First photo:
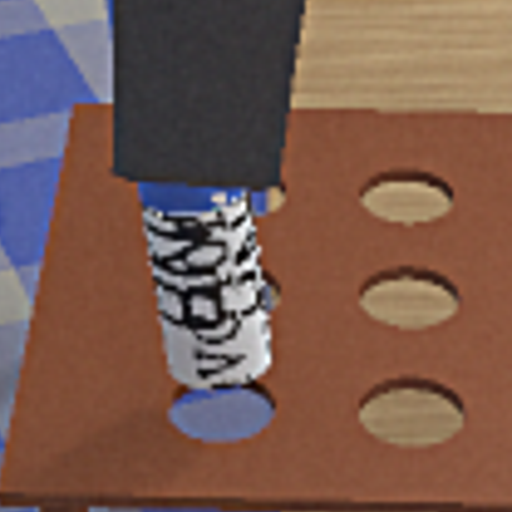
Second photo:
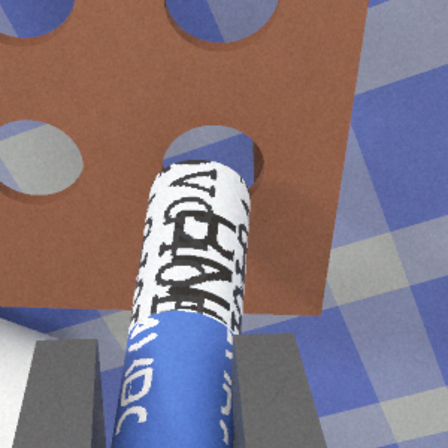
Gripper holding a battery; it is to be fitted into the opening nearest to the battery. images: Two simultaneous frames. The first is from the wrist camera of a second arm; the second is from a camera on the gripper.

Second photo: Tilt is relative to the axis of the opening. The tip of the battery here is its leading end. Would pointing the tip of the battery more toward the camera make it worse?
Yes

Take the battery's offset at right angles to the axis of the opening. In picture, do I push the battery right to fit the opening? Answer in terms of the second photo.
Yes

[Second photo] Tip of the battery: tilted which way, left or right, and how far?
3.8° to the right

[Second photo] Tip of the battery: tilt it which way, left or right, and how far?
3.8° to the left

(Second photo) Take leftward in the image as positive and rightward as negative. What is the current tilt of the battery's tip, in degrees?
-3.8°
